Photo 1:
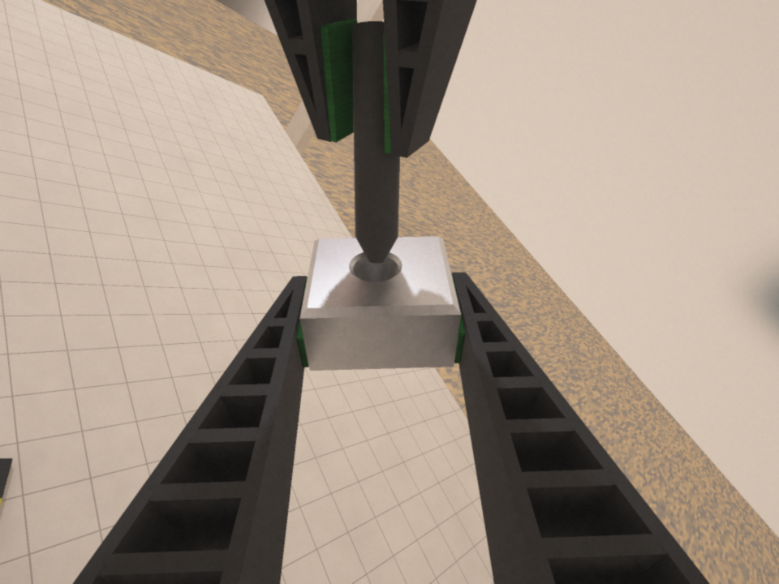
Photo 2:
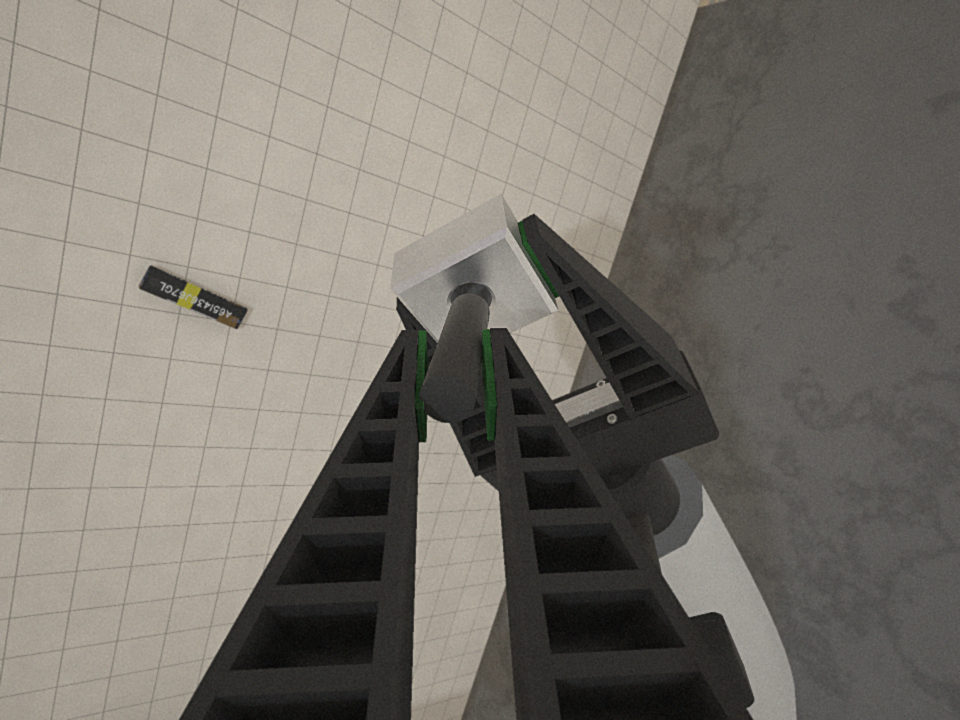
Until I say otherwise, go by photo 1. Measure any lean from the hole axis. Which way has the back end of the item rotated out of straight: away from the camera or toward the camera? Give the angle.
Away from the camera, 18°

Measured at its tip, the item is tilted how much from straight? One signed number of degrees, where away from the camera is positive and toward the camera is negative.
-18°

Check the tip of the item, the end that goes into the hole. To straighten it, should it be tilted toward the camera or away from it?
Away from it

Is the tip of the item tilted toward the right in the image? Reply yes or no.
no

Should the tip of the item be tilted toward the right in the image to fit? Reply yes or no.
yes

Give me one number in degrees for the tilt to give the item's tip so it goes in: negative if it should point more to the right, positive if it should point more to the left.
-2°
